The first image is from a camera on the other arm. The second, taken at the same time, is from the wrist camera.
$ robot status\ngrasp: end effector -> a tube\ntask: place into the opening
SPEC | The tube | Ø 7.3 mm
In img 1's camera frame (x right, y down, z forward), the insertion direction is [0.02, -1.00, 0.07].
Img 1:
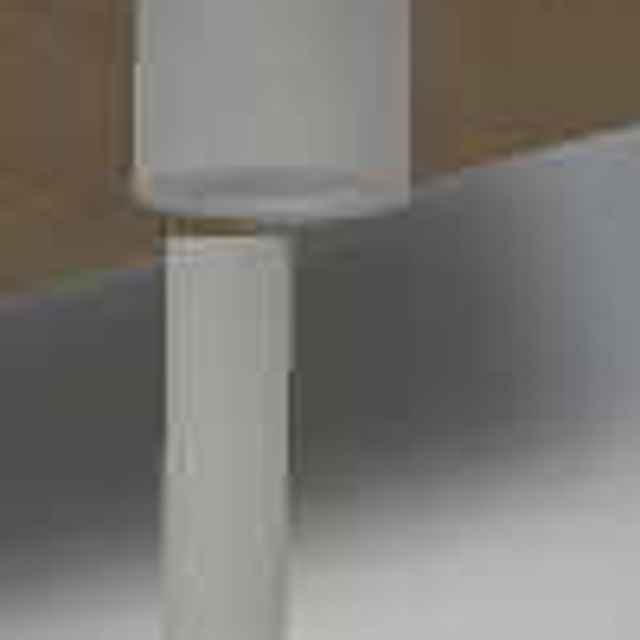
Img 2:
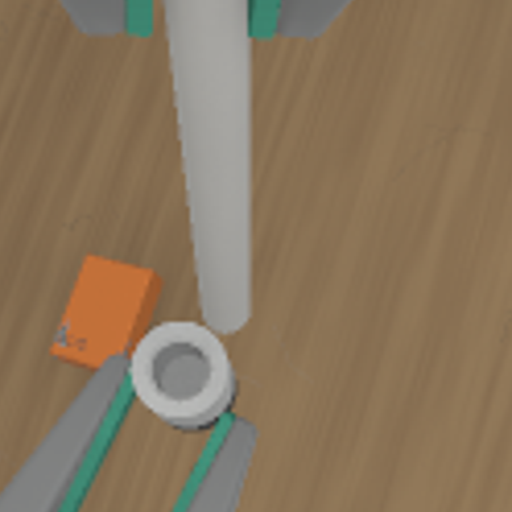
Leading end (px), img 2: (225, 310)
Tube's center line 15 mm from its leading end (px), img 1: (226, 493)
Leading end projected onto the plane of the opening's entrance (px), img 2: (226, 311)
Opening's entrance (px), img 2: (179, 369)
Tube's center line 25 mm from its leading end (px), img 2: (222, 256)
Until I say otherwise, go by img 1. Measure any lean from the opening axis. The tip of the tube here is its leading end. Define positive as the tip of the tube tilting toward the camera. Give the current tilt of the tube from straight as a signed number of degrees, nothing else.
7
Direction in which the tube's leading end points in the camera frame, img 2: [0.02, 0.24, 0.97]
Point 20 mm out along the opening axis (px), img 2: (164, 348)
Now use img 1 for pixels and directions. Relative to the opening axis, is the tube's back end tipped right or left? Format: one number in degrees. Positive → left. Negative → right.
0
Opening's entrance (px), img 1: (271, 195)
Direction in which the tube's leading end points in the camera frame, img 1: [0.01, -1.00, -0.05]
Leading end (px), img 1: (229, 239)
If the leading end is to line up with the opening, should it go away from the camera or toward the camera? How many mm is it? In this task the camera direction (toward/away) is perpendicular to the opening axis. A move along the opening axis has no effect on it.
11.2 mm toward
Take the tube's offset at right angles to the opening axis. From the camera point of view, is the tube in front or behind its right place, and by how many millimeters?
Behind, 11.2 mm
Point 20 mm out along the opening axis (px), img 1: (265, 570)
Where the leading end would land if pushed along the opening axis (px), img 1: (229, 231)
